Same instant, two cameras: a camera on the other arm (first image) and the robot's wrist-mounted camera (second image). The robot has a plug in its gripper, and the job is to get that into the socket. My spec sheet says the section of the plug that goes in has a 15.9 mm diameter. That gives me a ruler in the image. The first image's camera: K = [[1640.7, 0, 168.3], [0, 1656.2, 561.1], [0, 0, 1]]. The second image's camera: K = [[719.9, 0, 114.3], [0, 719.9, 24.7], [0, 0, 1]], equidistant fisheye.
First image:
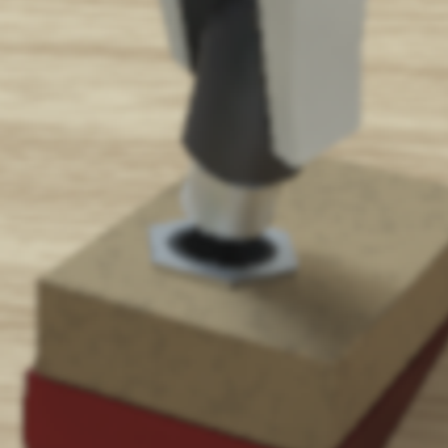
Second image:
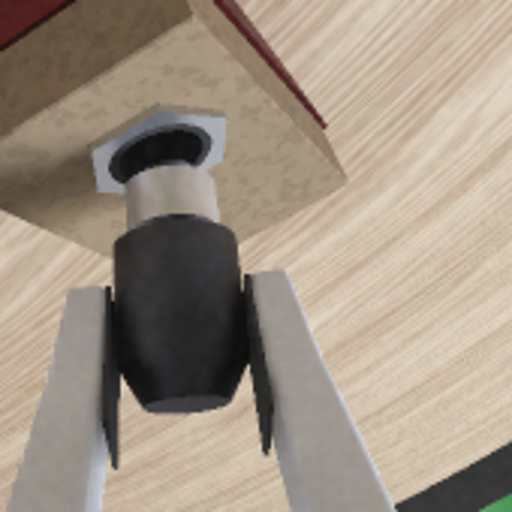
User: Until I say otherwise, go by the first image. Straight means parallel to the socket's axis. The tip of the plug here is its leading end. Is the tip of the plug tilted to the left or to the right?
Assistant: The tip is tilted to the left.

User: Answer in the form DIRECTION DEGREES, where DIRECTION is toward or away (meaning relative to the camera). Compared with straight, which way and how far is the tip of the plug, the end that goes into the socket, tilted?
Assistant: away 9

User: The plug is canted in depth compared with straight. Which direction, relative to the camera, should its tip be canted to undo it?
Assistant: Toward the camera

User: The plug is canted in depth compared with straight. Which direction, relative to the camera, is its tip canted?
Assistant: Away from the camera
